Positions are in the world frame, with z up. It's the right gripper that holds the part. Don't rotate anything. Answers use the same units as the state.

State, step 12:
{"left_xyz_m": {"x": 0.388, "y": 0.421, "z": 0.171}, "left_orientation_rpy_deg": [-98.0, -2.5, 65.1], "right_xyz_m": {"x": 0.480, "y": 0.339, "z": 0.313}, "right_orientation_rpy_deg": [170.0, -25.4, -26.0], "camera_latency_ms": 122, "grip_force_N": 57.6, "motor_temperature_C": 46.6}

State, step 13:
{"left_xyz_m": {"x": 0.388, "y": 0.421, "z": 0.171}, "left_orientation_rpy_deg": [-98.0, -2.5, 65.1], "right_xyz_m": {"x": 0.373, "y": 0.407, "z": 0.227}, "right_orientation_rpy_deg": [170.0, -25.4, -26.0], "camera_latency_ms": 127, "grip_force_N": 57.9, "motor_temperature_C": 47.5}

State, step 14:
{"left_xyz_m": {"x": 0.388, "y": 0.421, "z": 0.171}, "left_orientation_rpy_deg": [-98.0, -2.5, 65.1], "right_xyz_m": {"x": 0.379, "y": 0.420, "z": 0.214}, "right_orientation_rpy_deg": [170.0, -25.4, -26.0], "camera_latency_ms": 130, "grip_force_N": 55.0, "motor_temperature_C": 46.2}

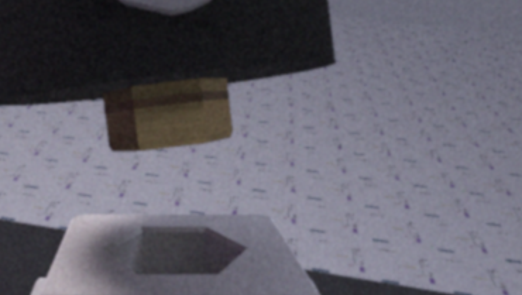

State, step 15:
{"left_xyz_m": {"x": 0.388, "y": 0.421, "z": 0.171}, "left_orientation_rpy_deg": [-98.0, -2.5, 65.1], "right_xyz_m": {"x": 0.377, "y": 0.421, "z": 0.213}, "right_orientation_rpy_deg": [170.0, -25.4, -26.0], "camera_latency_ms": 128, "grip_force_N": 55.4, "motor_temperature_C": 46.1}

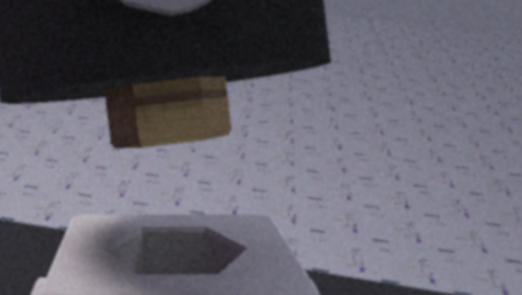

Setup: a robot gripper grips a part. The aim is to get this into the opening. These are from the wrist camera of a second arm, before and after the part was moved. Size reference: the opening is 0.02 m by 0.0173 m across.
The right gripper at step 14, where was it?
{"x": 0.379, "y": 0.420, "z": 0.214}
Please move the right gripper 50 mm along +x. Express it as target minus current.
{"x": 0.050, "y": 0.000, "z": 0.000}
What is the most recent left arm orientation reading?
[-98.0, -2.5, 65.1]
